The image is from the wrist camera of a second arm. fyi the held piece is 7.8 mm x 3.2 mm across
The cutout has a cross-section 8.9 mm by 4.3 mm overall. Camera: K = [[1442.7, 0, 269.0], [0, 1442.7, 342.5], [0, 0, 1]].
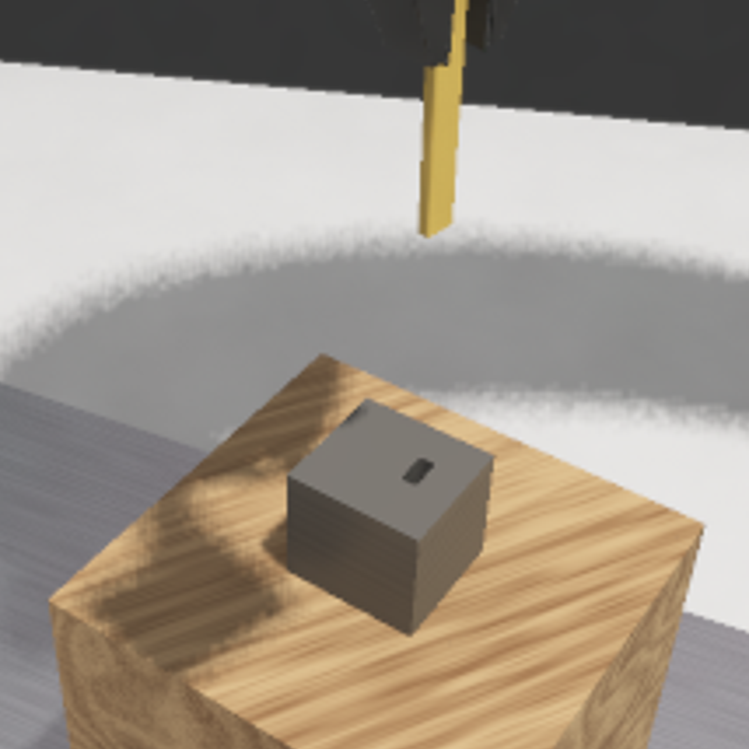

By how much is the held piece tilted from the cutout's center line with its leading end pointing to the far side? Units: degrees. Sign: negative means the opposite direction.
+2
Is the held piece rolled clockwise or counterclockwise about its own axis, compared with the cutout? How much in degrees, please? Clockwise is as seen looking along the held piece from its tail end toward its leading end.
Can't tell exactly from this view: probably between 35° clockwise and 1° counterclockwise. A closer look or another angle would help.
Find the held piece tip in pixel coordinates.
(435, 227)
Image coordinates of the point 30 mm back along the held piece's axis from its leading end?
(442, 100)
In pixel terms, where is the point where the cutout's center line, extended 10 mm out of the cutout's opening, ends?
(420, 440)
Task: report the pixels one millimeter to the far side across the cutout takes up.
2.9
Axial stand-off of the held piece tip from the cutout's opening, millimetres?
69.4 mm
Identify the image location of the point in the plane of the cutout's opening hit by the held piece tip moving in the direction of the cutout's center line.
(415, 473)
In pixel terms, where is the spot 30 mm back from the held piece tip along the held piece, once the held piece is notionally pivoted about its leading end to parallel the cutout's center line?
(445, 98)
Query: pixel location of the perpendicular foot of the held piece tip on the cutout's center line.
(438, 226)
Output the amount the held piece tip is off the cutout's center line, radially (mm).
0.8 mm
